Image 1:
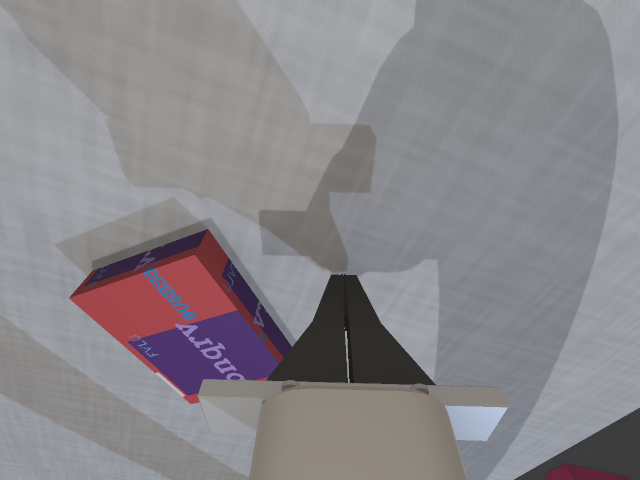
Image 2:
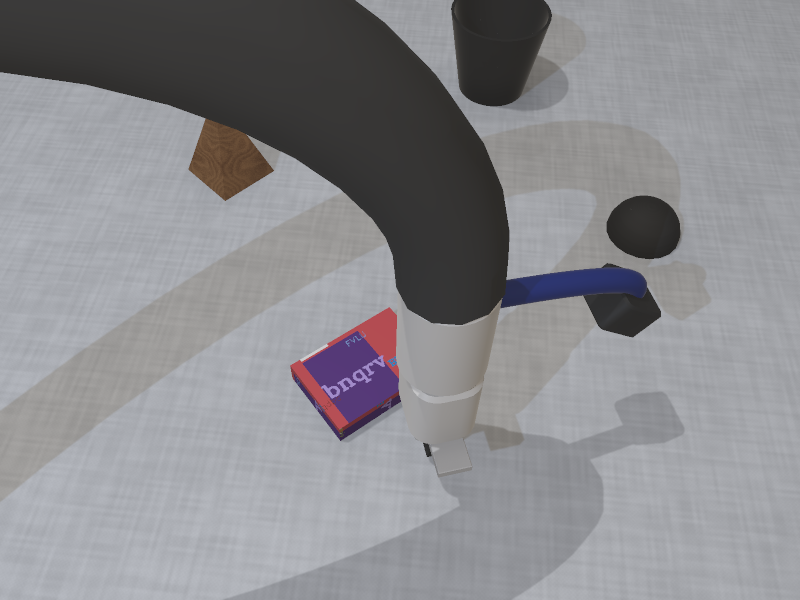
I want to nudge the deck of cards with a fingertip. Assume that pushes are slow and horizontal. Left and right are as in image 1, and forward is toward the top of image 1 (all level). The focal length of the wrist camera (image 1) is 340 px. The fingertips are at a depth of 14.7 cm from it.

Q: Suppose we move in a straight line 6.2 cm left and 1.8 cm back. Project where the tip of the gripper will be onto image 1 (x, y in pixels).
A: [209, 308]

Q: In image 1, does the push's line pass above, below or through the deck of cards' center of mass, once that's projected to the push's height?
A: Above it

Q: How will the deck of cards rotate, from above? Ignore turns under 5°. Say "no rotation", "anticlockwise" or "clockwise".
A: anticlockwise

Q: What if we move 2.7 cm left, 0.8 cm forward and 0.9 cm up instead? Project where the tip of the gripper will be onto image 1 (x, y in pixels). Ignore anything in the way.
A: [278, 280]

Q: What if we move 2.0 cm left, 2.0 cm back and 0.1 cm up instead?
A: [297, 314]

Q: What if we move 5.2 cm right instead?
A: [464, 282]

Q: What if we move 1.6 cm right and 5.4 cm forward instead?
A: [396, 163]
